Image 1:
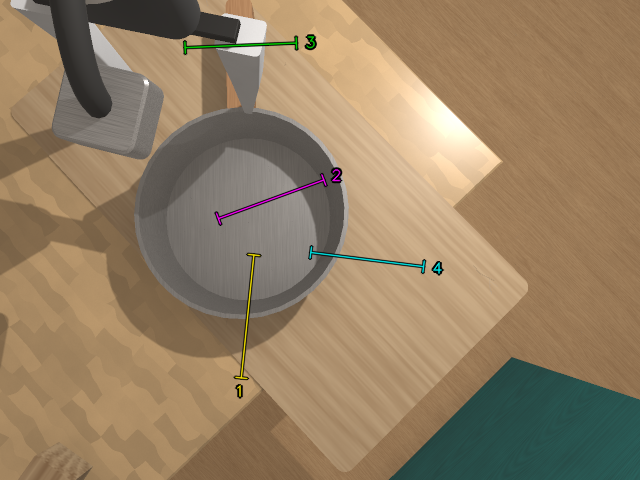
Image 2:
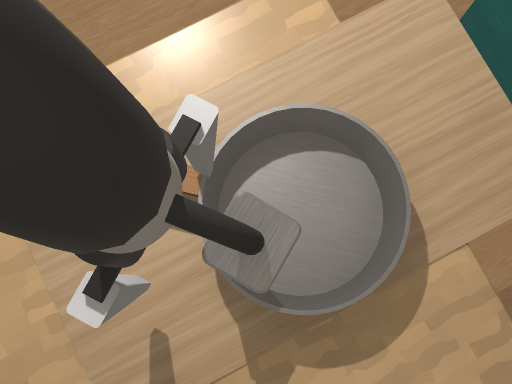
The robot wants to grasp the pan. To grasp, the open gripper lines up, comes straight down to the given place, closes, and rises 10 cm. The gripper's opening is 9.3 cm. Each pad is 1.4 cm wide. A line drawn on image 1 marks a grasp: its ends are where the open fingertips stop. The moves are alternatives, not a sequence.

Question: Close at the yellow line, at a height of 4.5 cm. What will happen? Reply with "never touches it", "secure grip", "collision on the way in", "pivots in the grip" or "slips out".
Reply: never touches it

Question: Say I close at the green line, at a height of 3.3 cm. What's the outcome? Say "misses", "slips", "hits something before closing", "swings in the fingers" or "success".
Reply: swings in the fingers
